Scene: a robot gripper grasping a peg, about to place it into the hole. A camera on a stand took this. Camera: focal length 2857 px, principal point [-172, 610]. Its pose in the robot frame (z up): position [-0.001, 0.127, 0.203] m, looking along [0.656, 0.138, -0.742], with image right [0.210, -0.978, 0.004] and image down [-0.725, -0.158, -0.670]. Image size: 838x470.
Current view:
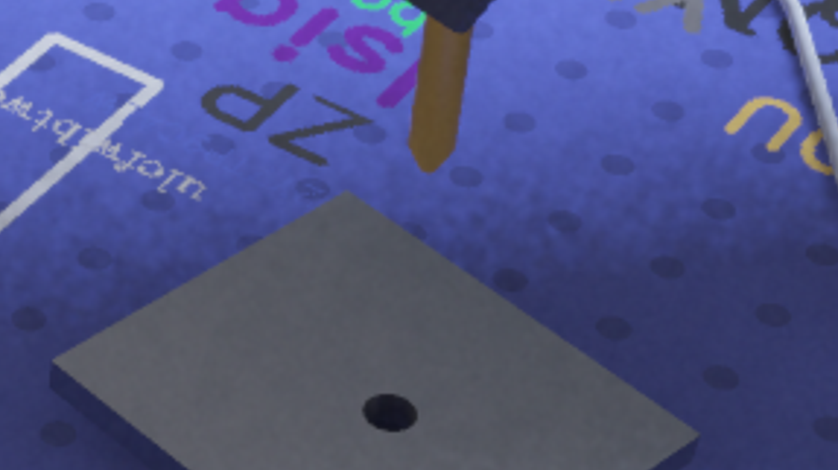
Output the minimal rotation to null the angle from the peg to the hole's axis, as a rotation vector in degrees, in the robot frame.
[2, -2, 0]

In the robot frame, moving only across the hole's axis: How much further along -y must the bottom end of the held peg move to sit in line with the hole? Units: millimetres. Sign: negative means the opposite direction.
1

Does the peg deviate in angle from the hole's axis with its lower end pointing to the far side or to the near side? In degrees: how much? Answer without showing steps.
Near side, 2.3°

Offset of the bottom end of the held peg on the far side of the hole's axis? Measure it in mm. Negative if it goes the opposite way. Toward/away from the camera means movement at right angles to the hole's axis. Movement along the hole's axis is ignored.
2

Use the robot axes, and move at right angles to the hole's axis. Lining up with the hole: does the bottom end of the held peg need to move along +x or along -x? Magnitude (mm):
-x, 2 mm

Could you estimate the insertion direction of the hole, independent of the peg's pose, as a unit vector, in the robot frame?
[0.00, 0.00, -1.00]

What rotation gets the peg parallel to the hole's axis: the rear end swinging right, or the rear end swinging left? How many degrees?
Right, 2.6°

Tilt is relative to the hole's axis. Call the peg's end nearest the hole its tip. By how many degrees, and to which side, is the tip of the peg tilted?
2.6° to the right

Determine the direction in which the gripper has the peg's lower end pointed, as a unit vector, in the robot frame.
[-0.04, -0.04, -1.00]

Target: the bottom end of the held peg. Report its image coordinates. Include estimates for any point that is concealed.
[428, 167]

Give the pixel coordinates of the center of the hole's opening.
[390, 412]

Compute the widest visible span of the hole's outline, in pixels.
56 px

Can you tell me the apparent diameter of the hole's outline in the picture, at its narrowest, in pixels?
37 px

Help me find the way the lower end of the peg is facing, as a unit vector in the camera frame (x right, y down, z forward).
[0.03, 0.71, 0.71]

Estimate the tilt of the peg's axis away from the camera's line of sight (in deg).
54.2°

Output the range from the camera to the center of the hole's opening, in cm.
30.4 cm

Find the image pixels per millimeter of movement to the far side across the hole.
6.6

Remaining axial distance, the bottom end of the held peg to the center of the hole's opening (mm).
30 mm

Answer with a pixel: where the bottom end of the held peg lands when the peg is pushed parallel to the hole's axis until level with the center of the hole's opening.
[381, 395]
